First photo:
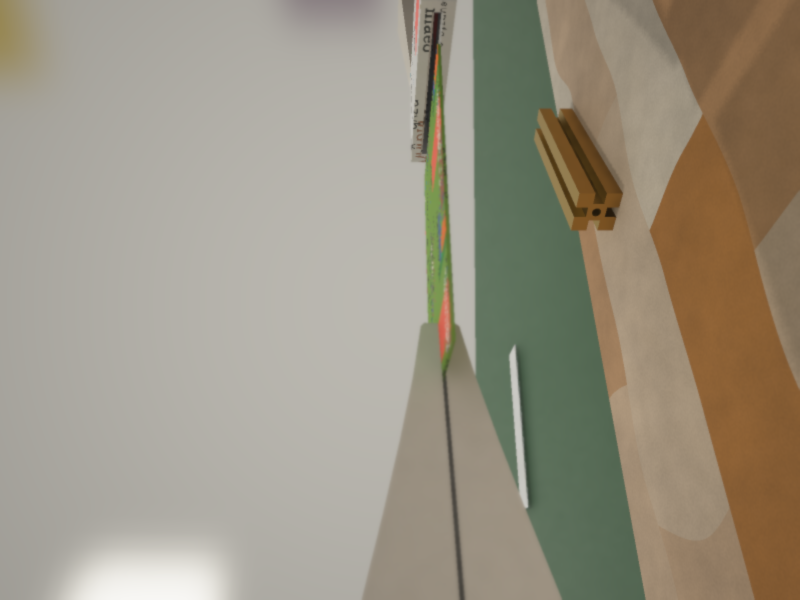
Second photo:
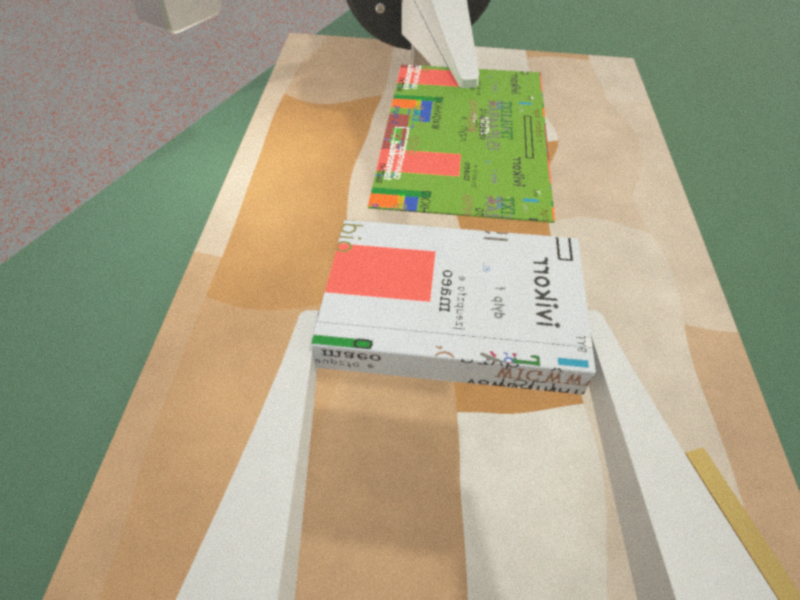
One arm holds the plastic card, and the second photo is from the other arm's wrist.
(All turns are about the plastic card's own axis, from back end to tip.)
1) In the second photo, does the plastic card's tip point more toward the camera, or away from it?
toward
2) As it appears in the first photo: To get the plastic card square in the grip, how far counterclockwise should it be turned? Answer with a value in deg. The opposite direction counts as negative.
0
